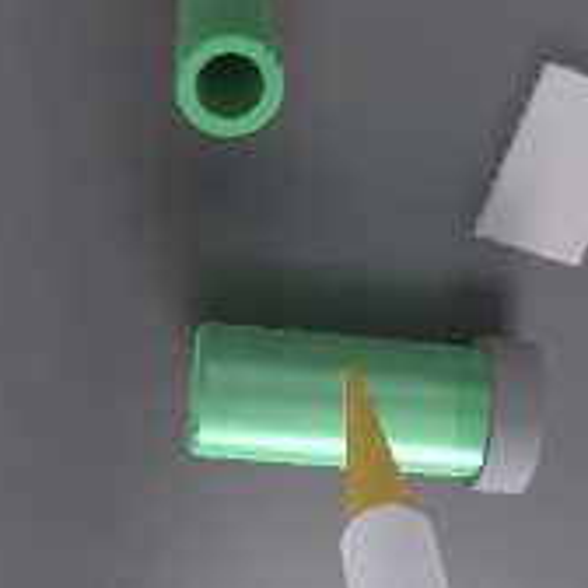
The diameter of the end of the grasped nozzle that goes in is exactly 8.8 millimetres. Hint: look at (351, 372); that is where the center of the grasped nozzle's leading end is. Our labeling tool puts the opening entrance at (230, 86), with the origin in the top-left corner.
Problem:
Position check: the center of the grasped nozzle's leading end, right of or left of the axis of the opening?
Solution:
Right

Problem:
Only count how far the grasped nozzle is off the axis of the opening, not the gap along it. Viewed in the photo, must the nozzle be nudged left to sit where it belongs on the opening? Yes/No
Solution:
Yes

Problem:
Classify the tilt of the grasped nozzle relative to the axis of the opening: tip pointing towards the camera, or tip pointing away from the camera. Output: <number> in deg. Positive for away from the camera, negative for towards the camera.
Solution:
0

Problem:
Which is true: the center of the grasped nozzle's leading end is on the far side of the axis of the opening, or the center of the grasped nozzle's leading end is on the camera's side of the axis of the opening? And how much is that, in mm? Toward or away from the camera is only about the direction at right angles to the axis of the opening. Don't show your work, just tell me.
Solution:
Far side, 37.4 mm

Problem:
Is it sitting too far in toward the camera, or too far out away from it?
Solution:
Too far out away from it
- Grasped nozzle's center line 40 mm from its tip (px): (387, 540)
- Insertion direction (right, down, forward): [-0.16, -0.57, 0.80]
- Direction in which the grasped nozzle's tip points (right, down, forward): [-0.16, -0.57, 0.80]
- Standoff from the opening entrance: 16.5 mm
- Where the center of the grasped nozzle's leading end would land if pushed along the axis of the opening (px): (339, 318)
